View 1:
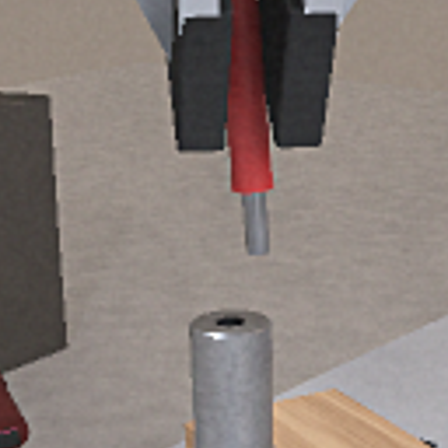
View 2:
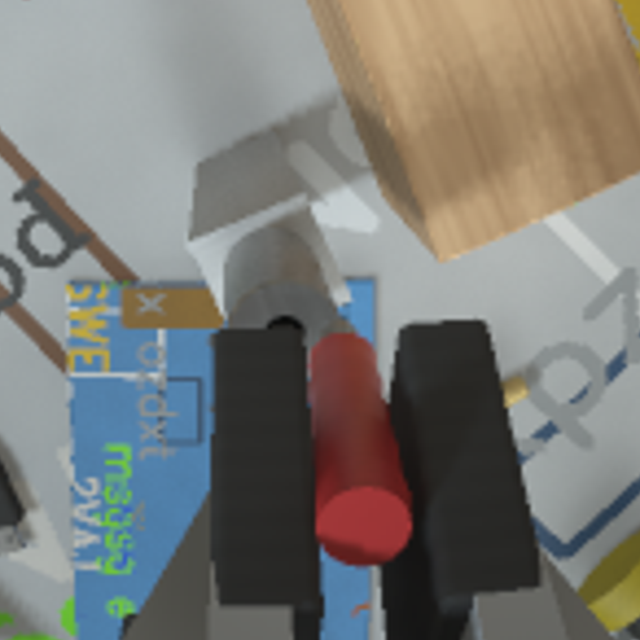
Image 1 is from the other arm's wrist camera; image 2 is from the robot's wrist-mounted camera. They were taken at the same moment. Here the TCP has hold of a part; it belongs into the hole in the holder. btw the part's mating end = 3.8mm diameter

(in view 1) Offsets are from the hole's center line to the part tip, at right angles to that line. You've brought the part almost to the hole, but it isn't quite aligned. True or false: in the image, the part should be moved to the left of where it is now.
True
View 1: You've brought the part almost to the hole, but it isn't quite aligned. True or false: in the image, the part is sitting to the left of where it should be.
False
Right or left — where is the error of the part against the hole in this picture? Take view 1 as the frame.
Right
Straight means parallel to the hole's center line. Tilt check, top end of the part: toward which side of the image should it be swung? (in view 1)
Right
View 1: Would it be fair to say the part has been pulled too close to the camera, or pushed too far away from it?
pushed
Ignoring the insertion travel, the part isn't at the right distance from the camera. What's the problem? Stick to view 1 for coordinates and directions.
It's too far from the camera.
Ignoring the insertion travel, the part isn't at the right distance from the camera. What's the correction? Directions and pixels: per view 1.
Bring it closer to the camera.
